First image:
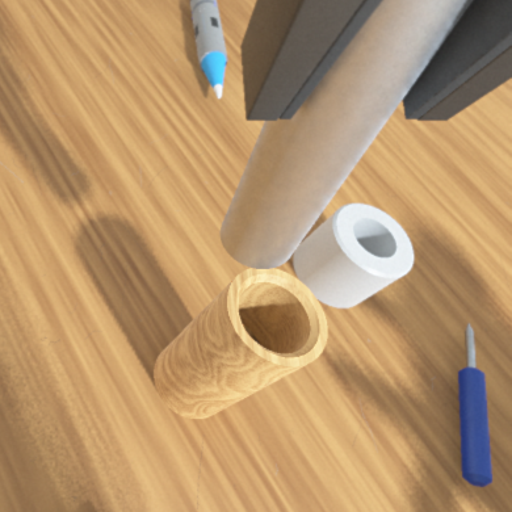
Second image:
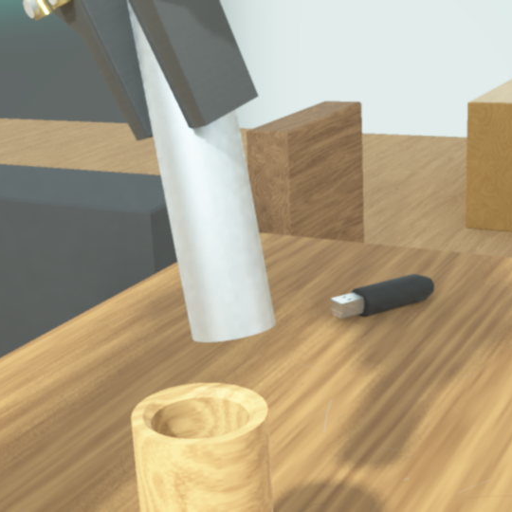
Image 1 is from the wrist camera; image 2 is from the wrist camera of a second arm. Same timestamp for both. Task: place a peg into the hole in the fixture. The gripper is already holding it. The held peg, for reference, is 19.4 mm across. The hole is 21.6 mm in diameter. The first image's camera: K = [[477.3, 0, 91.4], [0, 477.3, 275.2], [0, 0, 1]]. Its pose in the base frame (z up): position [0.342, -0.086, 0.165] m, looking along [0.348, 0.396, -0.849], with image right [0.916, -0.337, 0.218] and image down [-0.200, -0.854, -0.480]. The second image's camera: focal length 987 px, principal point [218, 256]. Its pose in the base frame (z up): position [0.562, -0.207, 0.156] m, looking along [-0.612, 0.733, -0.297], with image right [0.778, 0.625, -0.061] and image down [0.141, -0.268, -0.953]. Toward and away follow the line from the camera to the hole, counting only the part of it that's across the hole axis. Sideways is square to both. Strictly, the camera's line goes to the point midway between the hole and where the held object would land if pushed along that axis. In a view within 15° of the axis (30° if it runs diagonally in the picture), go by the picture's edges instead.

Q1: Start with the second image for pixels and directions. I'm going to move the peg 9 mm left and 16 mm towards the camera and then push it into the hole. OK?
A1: No. Swing the peg's rear end 7° right and 11° towards the camera, pivoting on its tip. Then make that move, and slide it straight in.
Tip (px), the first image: [257, 237]
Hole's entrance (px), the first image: [277, 313]
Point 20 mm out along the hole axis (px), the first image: [324, 279]
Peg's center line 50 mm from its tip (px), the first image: [345, 78]
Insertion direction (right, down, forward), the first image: [-0.22, 0.48, 0.85]
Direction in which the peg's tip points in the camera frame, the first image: [0.00, 0.48, 0.88]
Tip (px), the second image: [234, 330]
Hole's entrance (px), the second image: [199, 411]
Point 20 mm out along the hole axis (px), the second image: [193, 326]
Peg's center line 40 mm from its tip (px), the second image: [201, 159]
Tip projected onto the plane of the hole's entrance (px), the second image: [236, 377]
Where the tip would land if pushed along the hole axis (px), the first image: [235, 260]
